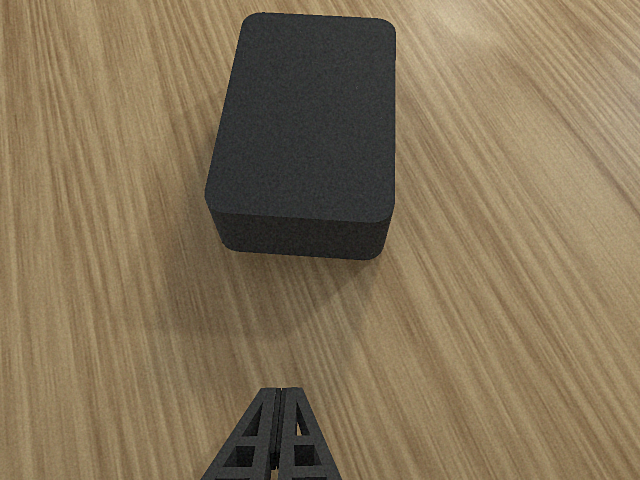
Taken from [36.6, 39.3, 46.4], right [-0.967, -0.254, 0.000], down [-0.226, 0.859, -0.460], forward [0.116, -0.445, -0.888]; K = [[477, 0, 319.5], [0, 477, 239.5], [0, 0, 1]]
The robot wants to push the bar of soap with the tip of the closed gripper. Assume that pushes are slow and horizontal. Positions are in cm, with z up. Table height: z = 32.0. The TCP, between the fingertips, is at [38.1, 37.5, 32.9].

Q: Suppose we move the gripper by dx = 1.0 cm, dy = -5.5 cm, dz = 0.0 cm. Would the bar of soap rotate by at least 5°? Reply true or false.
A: false

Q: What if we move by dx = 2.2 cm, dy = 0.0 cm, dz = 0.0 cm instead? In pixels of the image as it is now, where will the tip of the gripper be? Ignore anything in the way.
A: [207, 375]

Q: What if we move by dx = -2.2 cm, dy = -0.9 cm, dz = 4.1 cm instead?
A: [385, 345]
